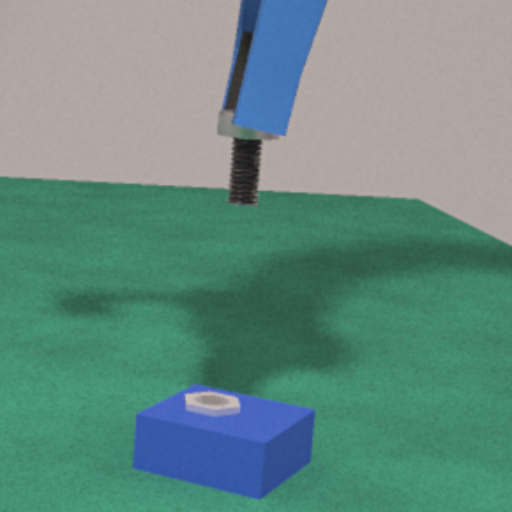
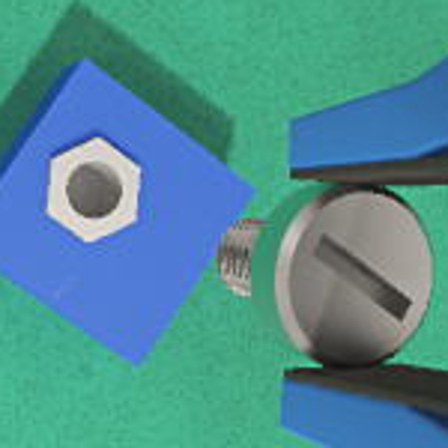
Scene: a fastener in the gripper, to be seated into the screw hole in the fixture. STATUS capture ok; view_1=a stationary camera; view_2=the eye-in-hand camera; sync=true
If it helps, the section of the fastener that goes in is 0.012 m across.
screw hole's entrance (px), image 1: (212, 400)
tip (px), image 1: (242, 204)
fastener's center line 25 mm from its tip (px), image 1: (247, 136)
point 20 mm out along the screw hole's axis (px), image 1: (216, 349)
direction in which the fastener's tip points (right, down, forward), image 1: [-0.07, 0.99, 0.14]
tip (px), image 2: (250, 257)
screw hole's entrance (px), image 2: (94, 190)
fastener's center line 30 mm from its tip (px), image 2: (347, 275)
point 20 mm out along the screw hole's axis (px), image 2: (119, 191)
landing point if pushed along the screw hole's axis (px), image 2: (109, 231)
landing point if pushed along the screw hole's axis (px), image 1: (225, 407)
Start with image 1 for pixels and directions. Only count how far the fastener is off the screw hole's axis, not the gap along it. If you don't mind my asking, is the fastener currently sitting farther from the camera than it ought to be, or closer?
closer
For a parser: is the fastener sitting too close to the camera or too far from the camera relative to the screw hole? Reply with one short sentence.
It is too close to the camera.
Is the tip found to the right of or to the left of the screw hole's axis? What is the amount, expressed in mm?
right, 5 mm
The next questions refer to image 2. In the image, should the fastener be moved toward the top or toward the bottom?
Top
